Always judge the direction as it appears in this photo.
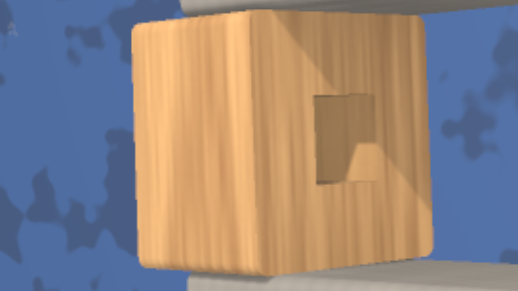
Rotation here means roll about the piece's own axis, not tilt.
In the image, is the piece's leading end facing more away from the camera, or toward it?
Away
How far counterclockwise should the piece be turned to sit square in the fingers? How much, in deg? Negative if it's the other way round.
-1
